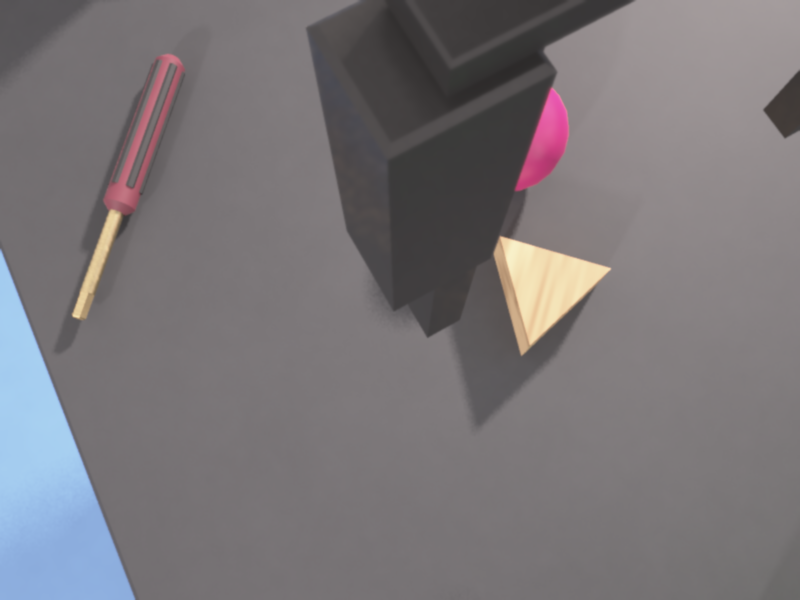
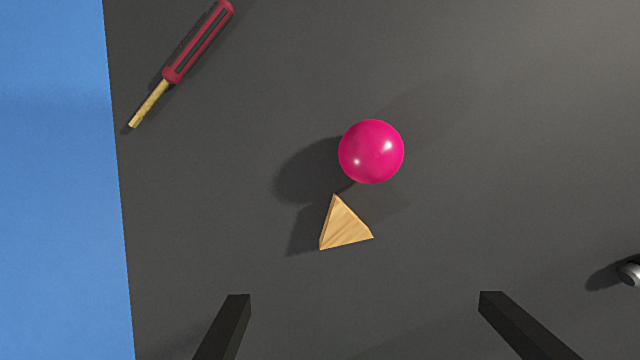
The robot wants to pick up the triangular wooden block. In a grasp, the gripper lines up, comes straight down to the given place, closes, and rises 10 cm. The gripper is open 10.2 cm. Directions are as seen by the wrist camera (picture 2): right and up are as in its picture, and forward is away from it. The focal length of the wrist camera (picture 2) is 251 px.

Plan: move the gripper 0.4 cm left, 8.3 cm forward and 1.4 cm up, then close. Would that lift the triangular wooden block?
Yes
